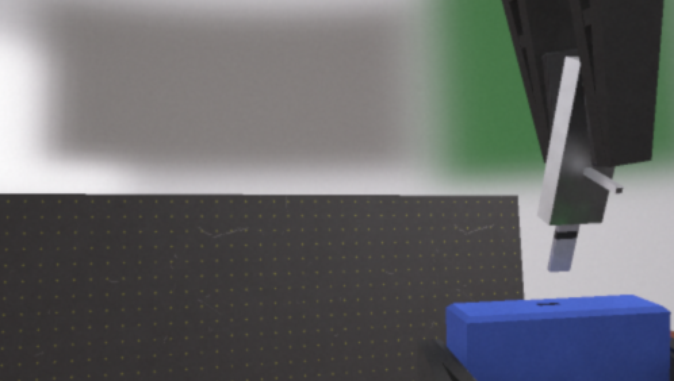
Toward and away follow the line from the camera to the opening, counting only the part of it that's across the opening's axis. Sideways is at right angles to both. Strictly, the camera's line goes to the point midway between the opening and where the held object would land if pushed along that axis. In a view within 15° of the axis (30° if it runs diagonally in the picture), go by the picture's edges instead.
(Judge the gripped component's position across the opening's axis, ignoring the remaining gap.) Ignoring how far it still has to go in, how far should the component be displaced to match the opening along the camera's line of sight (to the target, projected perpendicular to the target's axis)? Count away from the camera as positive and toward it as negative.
-2.5 mm

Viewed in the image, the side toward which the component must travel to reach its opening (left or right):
Left

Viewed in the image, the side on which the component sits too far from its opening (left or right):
Right

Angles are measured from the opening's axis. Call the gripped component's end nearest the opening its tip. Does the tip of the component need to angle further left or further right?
Further right

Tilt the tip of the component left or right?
Right

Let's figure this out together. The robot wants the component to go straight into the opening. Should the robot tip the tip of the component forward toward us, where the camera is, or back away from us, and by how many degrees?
Forward toward us, 16 degrees.
